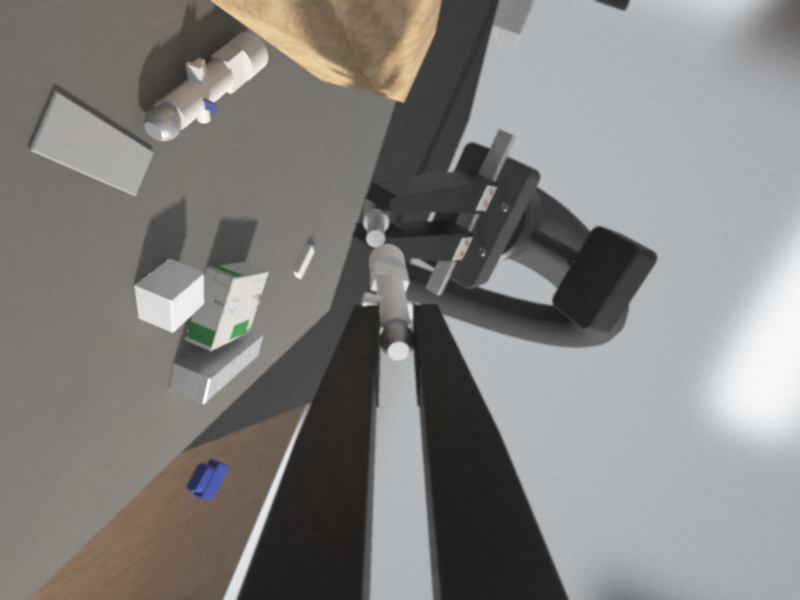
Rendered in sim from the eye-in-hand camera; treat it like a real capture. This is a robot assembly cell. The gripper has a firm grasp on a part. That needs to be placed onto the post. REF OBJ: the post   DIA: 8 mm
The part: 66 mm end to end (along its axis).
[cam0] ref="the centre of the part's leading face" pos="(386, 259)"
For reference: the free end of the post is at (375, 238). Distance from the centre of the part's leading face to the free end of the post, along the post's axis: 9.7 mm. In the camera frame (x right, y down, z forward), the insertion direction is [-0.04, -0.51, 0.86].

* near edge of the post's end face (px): (375, 230)
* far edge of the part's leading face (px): (386, 275)
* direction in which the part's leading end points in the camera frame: [-0.08, -0.50, 0.86]
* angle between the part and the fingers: 3.7°
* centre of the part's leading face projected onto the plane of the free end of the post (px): (386, 250)
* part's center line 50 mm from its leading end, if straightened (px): (388, 323)
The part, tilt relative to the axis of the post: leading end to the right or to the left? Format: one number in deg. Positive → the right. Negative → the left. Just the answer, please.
-2.6
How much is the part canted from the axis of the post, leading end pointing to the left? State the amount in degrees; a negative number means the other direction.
2.6
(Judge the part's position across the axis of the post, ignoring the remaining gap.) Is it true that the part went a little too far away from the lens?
Yes
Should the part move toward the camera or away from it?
toward
